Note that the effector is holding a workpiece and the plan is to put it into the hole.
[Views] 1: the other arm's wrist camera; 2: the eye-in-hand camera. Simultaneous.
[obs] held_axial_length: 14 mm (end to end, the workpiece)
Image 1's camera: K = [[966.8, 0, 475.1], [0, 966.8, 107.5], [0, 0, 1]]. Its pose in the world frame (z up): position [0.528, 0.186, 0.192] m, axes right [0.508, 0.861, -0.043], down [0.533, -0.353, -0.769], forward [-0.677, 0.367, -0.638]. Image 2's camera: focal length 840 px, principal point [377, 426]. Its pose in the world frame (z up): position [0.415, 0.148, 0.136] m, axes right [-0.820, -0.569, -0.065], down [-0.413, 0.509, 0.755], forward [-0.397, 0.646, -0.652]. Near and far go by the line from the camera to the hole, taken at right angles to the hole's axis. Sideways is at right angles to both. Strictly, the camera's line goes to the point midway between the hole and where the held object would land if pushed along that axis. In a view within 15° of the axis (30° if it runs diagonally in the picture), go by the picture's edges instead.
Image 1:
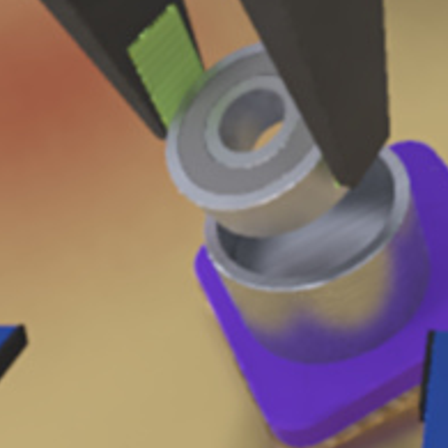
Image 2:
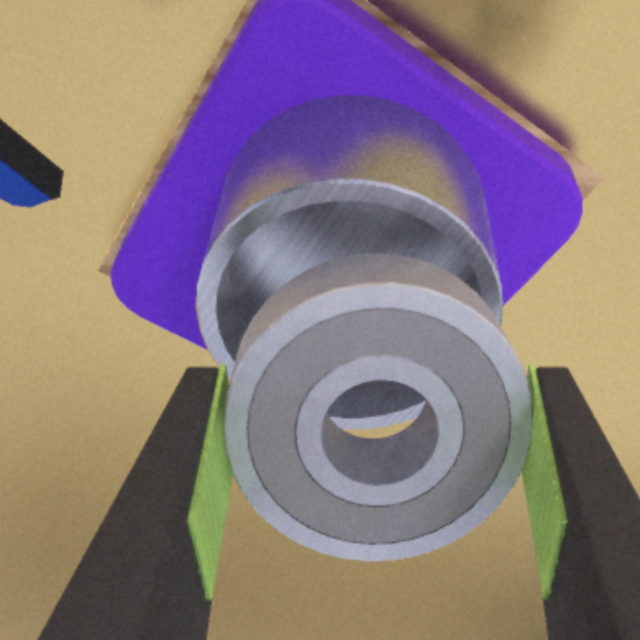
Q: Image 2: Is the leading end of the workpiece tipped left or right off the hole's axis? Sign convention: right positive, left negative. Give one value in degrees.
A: -3

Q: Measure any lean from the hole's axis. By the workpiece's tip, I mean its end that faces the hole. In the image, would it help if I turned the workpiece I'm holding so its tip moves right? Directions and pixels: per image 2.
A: Yes

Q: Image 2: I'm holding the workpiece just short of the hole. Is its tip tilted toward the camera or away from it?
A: Away from the camera.

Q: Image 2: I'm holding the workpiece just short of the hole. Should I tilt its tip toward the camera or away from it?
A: Toward the camera.

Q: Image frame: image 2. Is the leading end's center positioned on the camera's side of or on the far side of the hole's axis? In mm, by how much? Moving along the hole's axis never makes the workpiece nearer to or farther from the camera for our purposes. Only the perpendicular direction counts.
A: Far side, 2.8 mm
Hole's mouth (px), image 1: [305, 203]
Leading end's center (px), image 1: [283, 151]
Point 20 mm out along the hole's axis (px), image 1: [280, 140]
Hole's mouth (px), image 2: [350, 321]
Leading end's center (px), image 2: [374, 391]
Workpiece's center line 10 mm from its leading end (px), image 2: [378, 421]
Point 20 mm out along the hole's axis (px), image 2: [346, 410]
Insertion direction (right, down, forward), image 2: [0.00, -0.69, 0.72]
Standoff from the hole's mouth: 12.8 mm
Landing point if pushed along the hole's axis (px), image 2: [374, 336]
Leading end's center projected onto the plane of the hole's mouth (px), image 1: [298, 190]

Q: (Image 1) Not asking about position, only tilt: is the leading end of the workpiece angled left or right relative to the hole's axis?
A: Right

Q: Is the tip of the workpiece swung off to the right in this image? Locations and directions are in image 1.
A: Yes.
